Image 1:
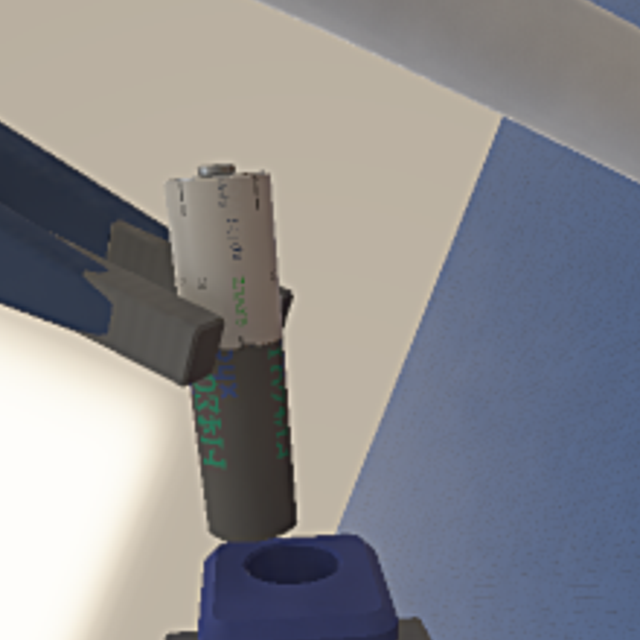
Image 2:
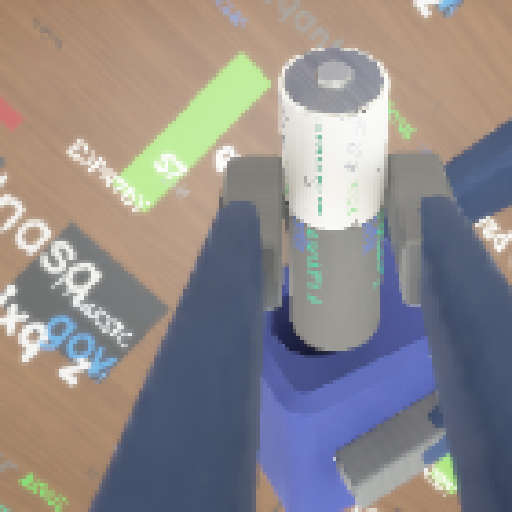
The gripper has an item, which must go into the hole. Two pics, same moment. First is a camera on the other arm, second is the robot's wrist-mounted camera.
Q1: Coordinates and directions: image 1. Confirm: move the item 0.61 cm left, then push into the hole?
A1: Not yet. That move goes the wrong way. Move the item 0.61 cm right. Then push it straight in.
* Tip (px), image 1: (253,526)
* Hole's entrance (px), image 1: (293,561)
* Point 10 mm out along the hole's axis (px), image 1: (290,504)
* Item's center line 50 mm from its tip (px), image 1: (216,175)
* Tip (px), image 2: (335,315)
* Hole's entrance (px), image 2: (316,316)
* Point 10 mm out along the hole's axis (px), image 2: (315,277)
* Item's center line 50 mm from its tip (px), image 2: (333,79)
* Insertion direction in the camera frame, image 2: [0.00, 0.76, 0.65]
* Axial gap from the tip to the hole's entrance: 0.68 cm
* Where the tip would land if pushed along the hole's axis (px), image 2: (335,341)
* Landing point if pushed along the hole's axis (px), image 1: (255,564)
